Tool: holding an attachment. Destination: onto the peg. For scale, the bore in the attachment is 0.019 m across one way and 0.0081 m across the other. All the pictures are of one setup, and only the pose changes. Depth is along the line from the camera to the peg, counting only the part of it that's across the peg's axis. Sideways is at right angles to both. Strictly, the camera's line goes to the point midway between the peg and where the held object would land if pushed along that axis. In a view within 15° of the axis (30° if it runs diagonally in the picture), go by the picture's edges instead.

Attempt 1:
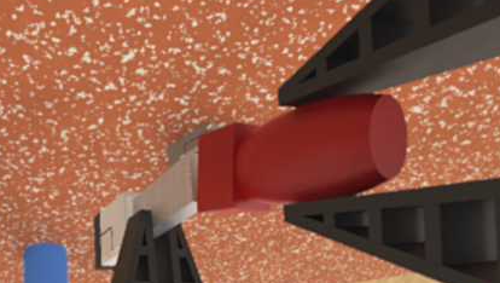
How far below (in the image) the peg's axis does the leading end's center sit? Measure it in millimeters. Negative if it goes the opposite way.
2.4
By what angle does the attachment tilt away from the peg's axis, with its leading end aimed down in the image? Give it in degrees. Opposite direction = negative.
-13
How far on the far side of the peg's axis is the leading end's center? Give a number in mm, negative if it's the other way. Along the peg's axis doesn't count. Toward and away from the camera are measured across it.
-1.8
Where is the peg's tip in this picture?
(199, 177)
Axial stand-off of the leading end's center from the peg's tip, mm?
9.5 mm

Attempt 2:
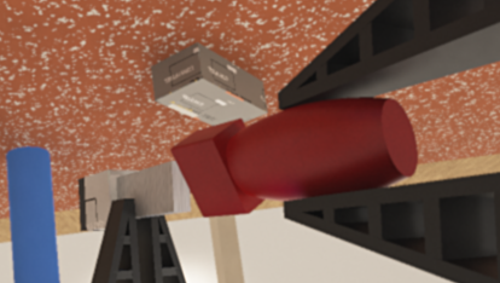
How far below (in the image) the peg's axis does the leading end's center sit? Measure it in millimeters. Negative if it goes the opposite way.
-2.5
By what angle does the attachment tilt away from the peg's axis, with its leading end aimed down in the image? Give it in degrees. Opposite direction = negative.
-2
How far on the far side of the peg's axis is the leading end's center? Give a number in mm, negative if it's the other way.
-3.9
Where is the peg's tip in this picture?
(181, 186)
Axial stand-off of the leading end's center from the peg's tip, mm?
19.4 mm

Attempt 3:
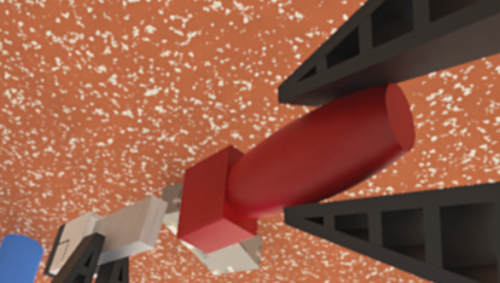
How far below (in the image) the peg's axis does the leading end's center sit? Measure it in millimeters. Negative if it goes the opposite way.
1.8
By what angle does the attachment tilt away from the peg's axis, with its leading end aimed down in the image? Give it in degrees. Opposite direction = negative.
4
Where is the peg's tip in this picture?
(153, 221)
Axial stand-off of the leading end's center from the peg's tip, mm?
25.6 mm
